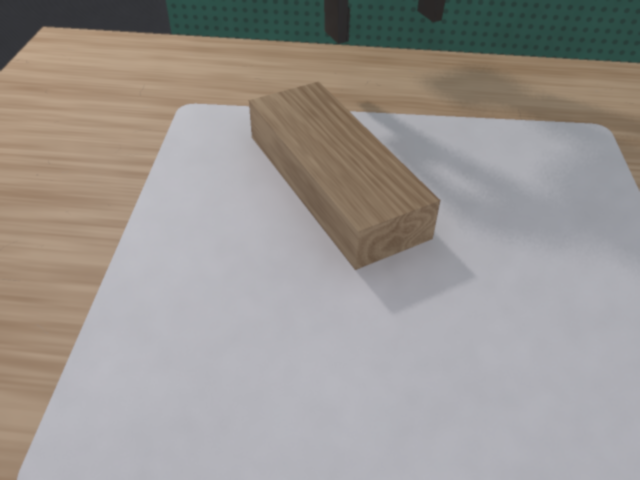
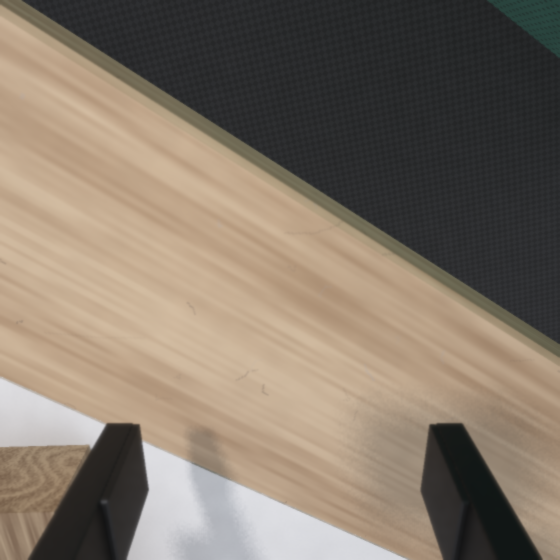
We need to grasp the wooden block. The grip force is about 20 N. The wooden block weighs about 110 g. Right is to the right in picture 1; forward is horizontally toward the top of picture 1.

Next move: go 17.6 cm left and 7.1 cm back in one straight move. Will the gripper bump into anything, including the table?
No.
